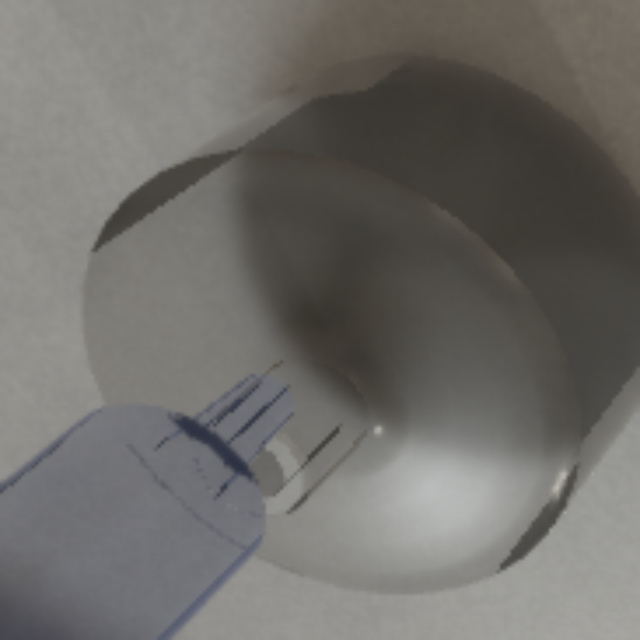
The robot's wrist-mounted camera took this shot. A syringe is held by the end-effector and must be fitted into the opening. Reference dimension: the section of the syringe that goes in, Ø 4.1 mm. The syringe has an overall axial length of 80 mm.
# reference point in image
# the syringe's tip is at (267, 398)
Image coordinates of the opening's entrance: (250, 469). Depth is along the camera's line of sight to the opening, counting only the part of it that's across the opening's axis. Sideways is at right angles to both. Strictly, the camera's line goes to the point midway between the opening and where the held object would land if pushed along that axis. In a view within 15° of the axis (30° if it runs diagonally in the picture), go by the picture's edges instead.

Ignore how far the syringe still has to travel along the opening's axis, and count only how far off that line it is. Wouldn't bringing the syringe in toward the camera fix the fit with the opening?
No
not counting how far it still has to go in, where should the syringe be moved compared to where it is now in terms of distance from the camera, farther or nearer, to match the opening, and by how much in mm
farther, 19.3 mm
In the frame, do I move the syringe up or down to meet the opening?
down
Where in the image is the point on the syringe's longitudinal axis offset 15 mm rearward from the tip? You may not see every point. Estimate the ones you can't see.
(144, 510)
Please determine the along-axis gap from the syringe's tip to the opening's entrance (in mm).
17.8 mm
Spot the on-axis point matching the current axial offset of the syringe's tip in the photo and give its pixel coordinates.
(124, 590)
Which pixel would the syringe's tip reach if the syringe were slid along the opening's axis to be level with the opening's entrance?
(384, 291)
